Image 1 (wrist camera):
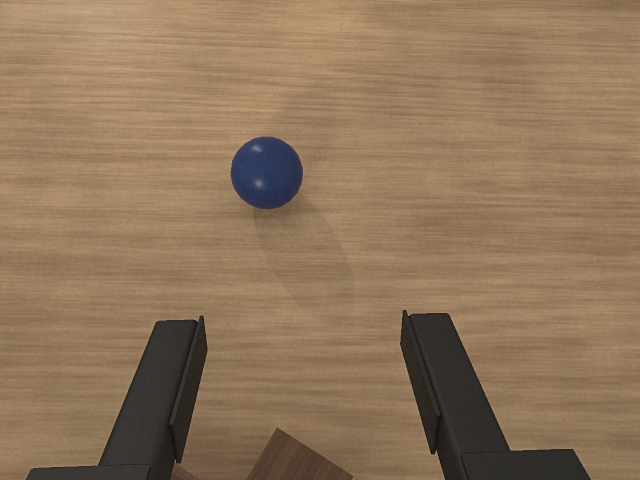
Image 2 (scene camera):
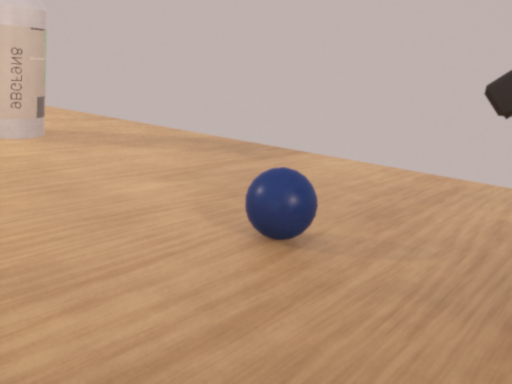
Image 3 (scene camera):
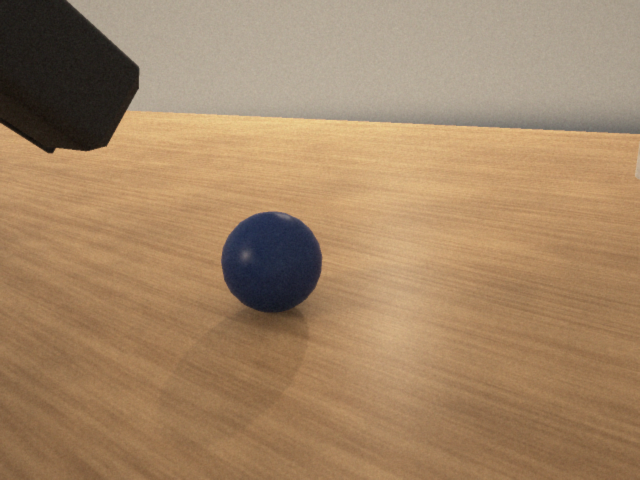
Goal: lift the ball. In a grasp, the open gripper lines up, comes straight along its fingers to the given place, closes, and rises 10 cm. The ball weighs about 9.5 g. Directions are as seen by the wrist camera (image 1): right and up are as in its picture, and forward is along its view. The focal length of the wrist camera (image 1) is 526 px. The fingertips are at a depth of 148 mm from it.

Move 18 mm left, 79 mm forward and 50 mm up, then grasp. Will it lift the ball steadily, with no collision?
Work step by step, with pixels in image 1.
Open fingertips: (204, 185) and (331, 182)
Their height above the table: 14 mm
Way in: clear.
The fingers overlap it by 13 mm from their tips.
Width at the pads: 29 mm
Once gripped, the pads press on it about 10° from head-on.
Weight: about 9.5 g
Center of mass: (266, 173)
The pads can hold that.
Answer: Yes

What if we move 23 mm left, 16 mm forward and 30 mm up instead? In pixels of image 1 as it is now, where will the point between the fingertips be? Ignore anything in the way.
(230, 223)

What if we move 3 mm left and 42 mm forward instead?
(298, 309)
